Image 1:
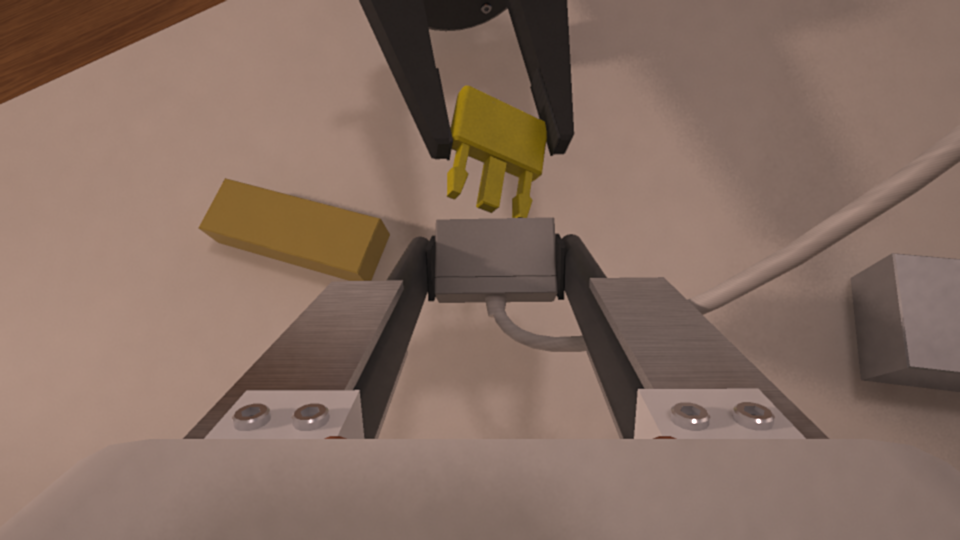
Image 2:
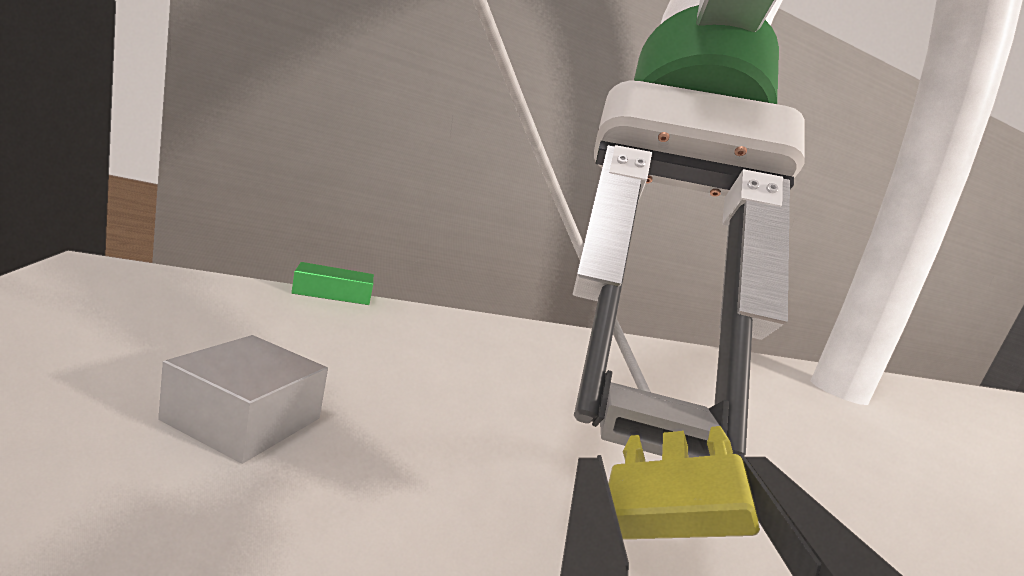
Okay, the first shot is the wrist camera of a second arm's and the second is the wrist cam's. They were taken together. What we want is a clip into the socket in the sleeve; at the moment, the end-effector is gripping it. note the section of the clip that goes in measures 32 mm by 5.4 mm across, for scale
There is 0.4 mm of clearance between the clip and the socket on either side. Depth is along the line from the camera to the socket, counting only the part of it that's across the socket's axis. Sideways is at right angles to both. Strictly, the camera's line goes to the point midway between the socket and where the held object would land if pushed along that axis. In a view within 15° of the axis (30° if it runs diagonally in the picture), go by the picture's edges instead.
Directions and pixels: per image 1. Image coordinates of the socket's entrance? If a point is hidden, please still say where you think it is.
(494, 225)
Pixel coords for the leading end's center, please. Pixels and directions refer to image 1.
(487, 208)
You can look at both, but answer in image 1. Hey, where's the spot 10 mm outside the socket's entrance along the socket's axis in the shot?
(494, 198)
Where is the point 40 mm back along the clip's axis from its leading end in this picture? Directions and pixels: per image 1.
(503, 113)
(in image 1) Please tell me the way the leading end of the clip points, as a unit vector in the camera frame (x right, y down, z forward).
[-0.16, 0.92, -0.37]
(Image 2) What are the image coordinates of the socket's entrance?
(662, 437)
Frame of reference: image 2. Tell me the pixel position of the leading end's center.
(675, 438)
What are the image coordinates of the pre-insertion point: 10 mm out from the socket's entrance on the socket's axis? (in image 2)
(667, 451)
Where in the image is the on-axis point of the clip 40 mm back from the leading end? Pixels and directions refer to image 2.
(675, 518)
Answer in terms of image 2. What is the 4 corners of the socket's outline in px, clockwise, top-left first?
(616, 416), (715, 442), (709, 459), (612, 432)
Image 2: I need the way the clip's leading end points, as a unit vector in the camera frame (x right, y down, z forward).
[0.33, -0.18, 0.93]
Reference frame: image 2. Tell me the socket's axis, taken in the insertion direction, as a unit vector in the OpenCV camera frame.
[0.16, -0.12, 0.98]
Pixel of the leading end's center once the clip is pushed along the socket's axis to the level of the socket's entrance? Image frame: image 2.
(672, 431)
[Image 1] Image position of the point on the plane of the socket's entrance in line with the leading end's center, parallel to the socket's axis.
(487, 222)
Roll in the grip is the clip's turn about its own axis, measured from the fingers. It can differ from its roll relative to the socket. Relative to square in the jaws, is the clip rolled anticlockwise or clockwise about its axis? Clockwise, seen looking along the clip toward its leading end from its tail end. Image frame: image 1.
anticlockwise
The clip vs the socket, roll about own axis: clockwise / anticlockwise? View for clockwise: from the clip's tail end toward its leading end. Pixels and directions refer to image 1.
anticlockwise
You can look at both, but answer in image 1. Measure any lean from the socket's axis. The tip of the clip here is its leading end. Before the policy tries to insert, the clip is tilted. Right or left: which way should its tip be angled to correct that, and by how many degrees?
Right, 9 degrees
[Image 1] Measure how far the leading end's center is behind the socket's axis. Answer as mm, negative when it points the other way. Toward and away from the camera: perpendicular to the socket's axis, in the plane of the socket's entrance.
-2.9
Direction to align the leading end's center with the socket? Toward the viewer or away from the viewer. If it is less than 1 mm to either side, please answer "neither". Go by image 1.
away
